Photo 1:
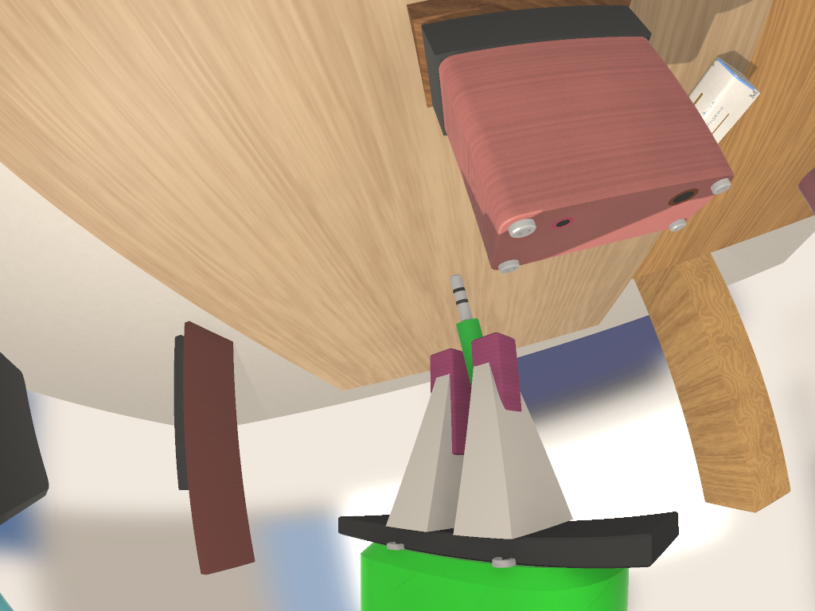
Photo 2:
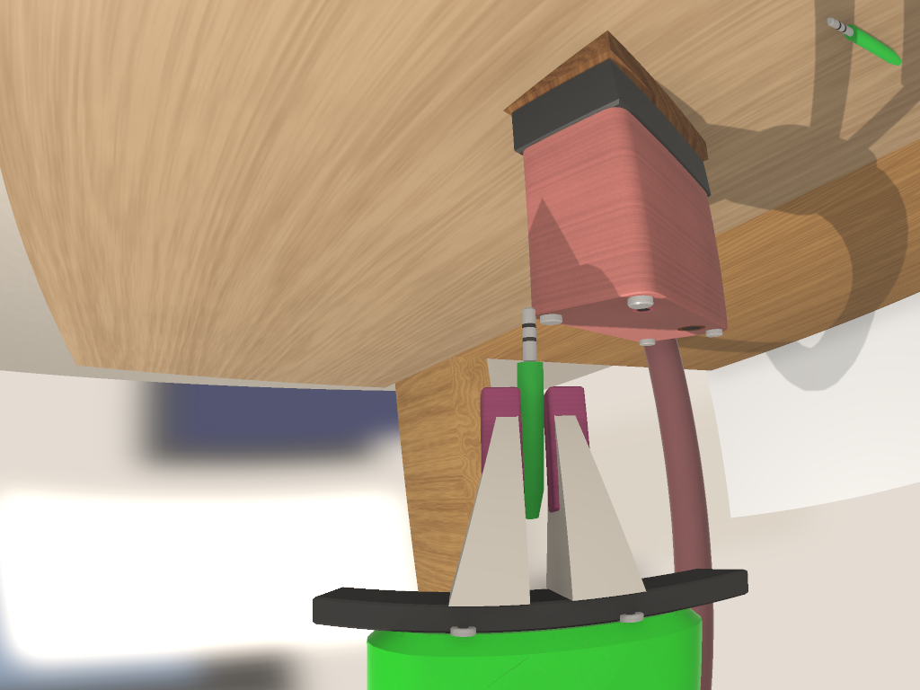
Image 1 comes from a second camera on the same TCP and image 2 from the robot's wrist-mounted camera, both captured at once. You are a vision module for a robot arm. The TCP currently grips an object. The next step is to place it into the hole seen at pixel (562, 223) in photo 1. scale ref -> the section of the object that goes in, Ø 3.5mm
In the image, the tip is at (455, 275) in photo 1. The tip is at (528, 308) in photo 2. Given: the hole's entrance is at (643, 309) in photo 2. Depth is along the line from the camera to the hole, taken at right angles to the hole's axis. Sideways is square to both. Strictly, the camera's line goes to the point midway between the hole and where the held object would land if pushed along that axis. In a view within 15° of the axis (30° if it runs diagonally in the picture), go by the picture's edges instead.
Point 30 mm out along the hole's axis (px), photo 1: (600, 335)
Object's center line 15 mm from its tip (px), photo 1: (468, 325)
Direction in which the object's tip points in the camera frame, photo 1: [-0.22, -0.95, 0.24]
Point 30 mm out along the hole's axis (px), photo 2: (648, 417)
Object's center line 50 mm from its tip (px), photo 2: (530, 506)
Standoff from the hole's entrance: 1.4 mm
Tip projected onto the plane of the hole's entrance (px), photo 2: (528, 302)
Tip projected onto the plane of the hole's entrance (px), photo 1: (453, 271)

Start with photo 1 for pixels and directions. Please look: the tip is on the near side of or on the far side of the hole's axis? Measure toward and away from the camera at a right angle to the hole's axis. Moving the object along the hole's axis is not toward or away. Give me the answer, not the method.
Far side

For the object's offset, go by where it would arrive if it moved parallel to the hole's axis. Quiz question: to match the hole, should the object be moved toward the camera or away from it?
Toward it

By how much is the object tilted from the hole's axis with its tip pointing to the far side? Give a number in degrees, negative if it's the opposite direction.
0

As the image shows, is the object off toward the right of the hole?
No

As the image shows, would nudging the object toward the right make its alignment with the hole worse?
No

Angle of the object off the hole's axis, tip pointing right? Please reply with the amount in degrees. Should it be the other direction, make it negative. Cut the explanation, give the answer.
0
